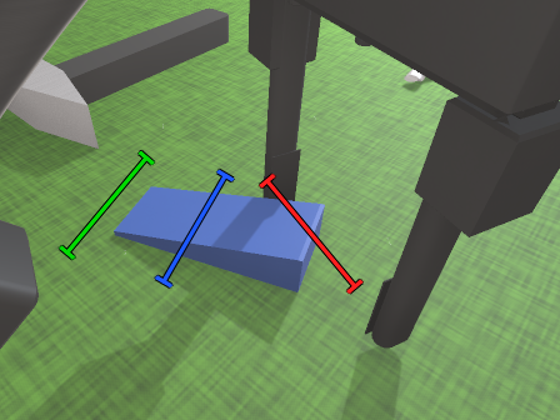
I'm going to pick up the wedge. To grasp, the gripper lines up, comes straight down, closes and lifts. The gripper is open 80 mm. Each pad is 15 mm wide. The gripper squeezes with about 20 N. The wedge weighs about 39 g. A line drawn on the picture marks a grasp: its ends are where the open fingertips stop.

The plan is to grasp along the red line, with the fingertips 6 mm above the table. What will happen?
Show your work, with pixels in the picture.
Open fingertips: [267, 180] and [354, 286]
Way in: clear.
The fingers overlap it by 14 mm from their tips.
They only catch its edge, so the first finger pushes it aside.
Answer: A finger catches its edge, and pushes it aside.
